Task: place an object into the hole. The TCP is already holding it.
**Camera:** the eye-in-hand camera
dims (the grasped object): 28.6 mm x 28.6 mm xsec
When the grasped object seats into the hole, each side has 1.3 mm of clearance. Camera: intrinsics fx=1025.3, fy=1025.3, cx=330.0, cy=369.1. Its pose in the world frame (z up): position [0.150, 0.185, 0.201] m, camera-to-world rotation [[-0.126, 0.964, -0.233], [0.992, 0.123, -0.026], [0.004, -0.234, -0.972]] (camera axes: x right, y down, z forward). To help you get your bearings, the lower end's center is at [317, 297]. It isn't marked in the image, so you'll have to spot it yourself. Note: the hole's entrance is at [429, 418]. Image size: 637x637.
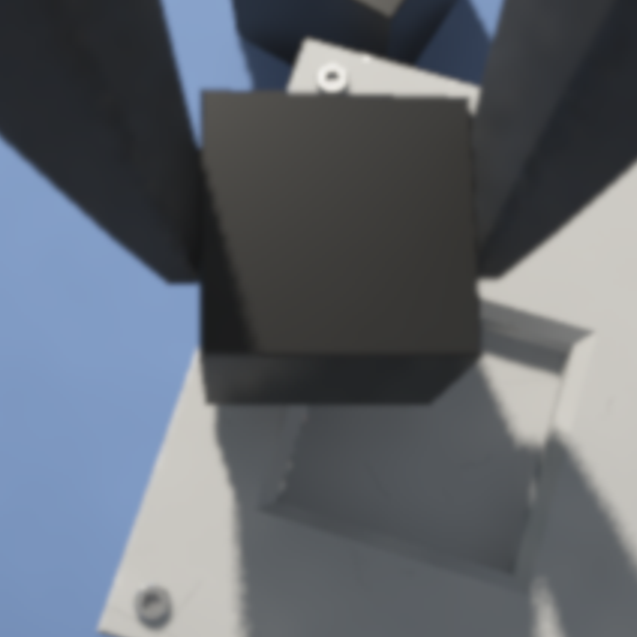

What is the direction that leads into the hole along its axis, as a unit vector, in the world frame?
[0.00, 0.00, -1.00]
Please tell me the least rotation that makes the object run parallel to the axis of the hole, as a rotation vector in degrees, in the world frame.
[5, -1, 0]
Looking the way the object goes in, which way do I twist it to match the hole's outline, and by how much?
Clockwise, 18°
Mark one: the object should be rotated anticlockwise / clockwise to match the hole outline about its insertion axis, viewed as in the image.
clockwise
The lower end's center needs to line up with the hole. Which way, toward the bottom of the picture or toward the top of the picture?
Down
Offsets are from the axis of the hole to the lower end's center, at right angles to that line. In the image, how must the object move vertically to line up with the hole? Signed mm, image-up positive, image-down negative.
-15.6 mm
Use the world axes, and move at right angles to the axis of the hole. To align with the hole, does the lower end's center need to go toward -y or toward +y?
+y
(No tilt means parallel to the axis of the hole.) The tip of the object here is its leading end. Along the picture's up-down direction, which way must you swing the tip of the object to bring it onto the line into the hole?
Downward
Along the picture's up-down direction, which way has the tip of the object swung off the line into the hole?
Upward
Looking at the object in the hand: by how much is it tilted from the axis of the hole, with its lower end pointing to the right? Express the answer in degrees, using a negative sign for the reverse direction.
-5
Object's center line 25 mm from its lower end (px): [336, 232]
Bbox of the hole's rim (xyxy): [275, 273, 577, 574]
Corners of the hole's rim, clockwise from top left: [348, 273], [577, 341], [516, 574], [275, 499]
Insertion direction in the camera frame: [0.00, 0.23, 0.97]
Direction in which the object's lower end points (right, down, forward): [-0.09, 0.21, 0.97]
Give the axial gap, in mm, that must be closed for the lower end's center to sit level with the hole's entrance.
Can't tell exactly from nearly end-on: probably 0 to 8 mm. A side view would help.
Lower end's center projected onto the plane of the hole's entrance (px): [317, 301]
